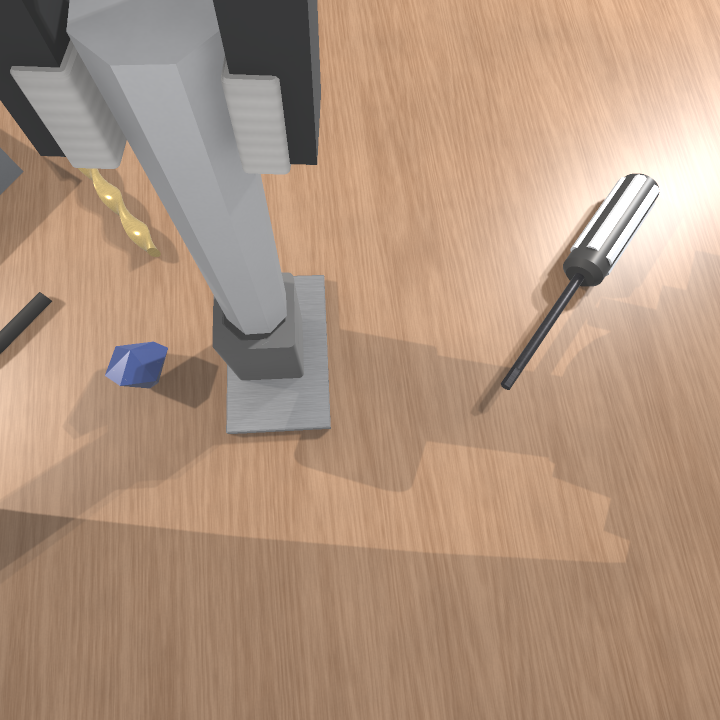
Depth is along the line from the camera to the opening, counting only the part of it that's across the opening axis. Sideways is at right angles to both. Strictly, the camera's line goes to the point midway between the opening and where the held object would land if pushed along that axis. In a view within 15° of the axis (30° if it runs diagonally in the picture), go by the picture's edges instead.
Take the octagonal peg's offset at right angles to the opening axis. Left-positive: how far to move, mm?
1.6 mm
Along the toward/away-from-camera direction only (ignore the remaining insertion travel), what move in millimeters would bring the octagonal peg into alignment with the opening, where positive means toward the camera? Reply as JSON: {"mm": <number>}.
{"mm": 0.9}
